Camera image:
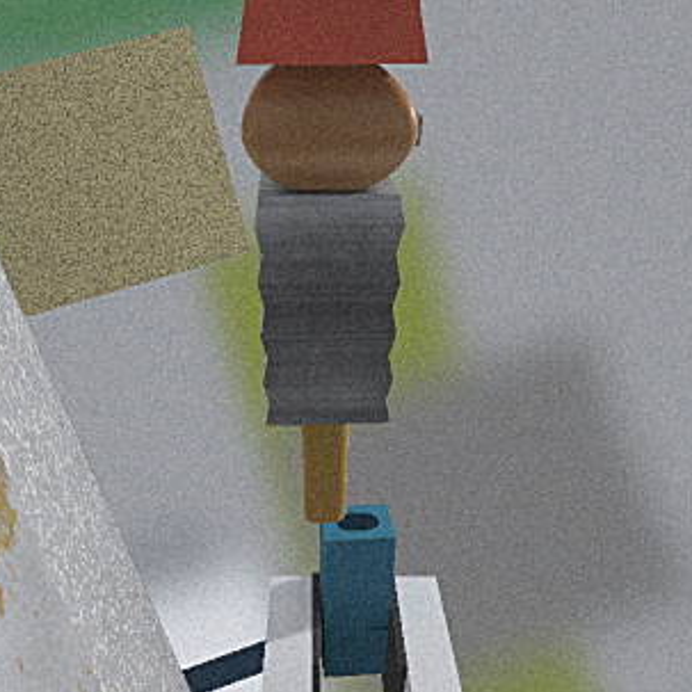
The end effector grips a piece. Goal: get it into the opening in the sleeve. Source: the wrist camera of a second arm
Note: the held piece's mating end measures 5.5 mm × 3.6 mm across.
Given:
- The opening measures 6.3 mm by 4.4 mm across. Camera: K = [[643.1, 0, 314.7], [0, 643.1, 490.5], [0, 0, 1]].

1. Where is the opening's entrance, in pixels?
[357, 521]
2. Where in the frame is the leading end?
[324, 514]
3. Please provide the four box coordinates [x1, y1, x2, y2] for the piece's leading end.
[302, 505, 345, 524]
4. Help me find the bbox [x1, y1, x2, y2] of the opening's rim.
[335, 512, 378, 531]
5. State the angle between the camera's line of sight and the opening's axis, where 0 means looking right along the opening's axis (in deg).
53
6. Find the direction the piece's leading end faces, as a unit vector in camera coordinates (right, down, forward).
[0.00, 0.80, 0.60]
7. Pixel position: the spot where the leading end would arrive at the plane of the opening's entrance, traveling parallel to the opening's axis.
[323, 557]
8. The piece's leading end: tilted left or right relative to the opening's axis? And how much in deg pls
0 degrees
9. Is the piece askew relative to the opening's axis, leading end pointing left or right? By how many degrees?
0 degrees
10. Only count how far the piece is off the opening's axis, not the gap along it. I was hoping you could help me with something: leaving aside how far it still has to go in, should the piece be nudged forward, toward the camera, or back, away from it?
back
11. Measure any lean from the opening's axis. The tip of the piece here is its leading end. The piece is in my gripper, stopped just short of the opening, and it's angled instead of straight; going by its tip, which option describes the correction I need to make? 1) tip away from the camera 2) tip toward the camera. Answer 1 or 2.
2
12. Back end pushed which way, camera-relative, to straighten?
Away from the camera.
